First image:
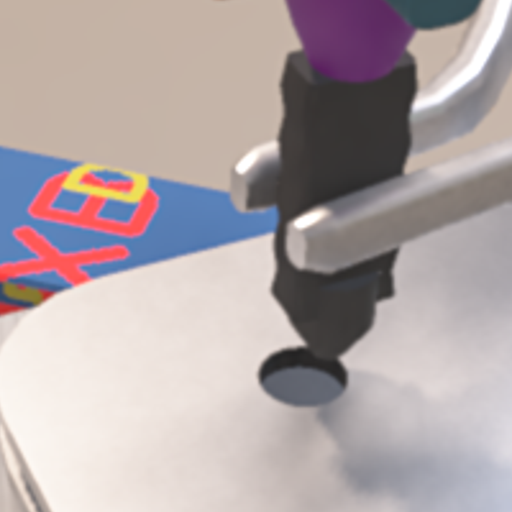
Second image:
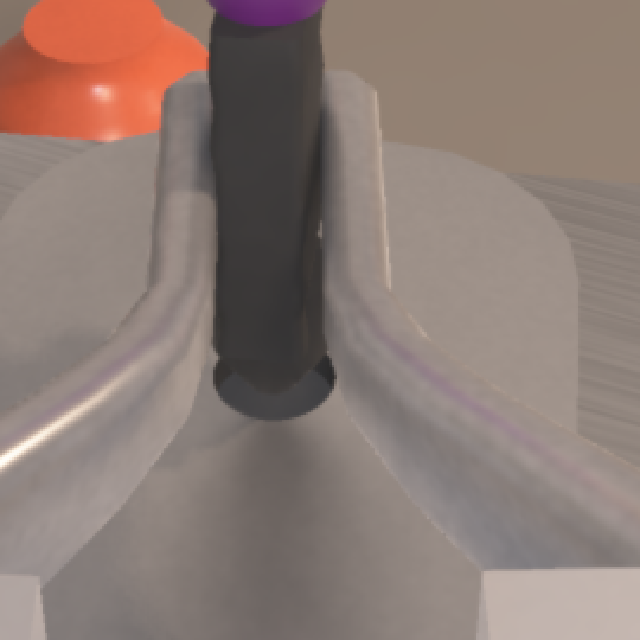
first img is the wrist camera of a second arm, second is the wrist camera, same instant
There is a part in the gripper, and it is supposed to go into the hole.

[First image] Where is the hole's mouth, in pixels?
[303, 376]

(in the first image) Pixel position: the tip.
[328, 347]

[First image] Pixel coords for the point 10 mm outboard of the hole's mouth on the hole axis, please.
[309, 279]

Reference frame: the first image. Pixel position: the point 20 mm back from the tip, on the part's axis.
[345, 138]

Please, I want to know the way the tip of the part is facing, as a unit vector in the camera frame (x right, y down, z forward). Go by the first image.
[-0.05, 0.73, 0.68]

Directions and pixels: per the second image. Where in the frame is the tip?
[272, 375]

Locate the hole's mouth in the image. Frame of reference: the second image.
[274, 375]

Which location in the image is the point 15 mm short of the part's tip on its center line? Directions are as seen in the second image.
[269, 174]

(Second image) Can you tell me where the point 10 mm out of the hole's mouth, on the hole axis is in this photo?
[273, 248]

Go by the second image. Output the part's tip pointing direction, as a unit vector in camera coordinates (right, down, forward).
[-0.01, 0.82, 0.57]

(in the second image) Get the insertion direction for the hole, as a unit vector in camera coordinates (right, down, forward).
[-0.01, 0.82, 0.57]

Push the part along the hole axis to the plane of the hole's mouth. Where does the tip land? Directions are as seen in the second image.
[272, 402]

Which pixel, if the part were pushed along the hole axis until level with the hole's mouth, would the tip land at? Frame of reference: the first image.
[326, 367]

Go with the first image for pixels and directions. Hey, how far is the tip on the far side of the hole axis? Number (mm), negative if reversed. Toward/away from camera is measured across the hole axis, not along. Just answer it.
1

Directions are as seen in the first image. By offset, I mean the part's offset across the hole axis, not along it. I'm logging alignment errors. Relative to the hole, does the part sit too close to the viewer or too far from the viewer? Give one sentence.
It sits too far from the viewer.

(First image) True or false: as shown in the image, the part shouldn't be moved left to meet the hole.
False

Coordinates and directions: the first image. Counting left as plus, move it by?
2 mm
